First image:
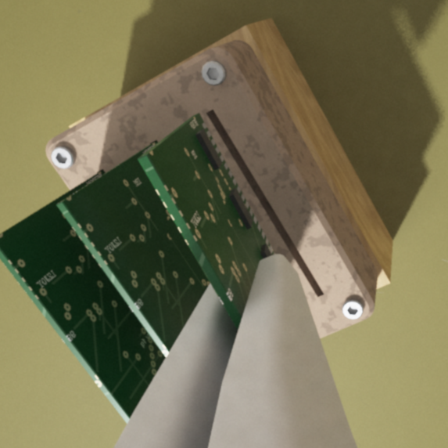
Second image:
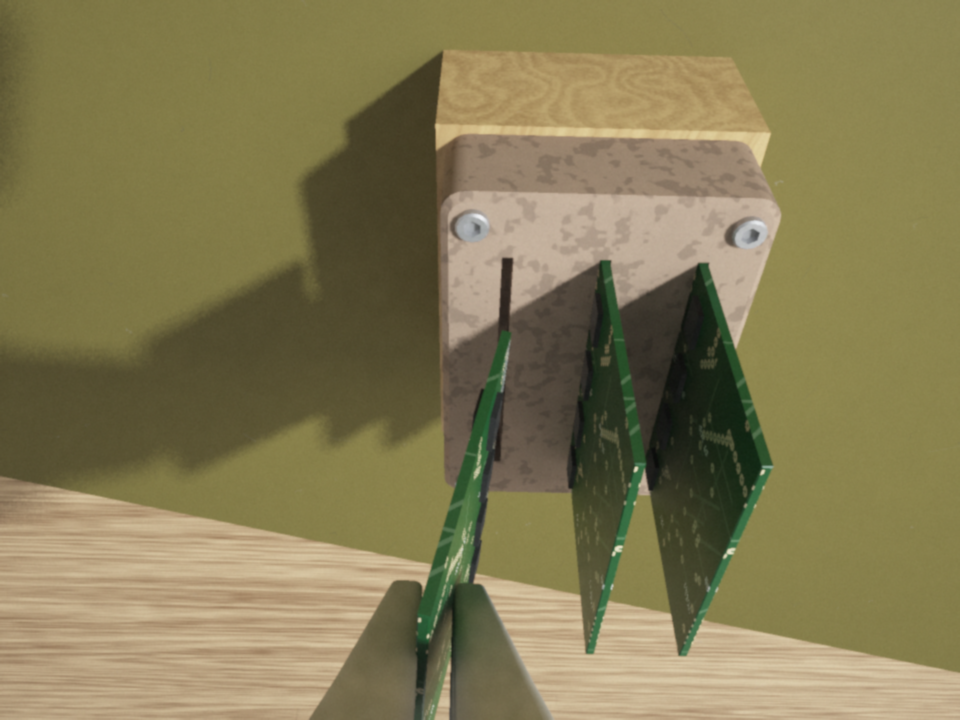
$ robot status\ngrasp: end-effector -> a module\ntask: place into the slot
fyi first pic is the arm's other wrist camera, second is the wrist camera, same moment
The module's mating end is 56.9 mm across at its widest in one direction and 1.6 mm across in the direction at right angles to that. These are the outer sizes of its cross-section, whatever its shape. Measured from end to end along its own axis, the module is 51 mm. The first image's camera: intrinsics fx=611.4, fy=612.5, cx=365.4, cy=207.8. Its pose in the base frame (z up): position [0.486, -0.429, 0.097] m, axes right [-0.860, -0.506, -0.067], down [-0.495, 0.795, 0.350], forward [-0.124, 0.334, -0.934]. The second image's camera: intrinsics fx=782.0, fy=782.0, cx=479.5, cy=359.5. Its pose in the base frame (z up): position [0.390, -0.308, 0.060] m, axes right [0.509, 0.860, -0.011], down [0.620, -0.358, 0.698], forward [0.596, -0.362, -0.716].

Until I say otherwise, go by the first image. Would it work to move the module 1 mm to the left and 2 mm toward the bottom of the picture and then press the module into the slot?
Not yet. Tilt the module's tail end 11° to the left and 5° toward the bottom of the picture, pivoting on its leading end. Twist it 3° anticlockwise, as seen from its tail end. Then make that move, and push it straight in.
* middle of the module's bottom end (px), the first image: [255, 224]
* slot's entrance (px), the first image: [268, 208]
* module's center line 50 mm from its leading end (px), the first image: [237, 316]
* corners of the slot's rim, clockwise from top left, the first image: [206, 114], [213, 110], [323, 293], [317, 296]
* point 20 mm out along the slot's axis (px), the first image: [249, 238]
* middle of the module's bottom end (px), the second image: [491, 442]
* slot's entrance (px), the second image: [501, 372]
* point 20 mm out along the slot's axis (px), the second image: [501, 449]
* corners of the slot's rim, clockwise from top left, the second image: [501, 259], [513, 259], [500, 460], [491, 460]
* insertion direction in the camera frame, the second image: [0.01, -0.70, 0.72]
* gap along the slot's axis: 17 mm
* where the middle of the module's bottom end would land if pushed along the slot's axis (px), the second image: [491, 377]
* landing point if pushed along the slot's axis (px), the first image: [271, 200]
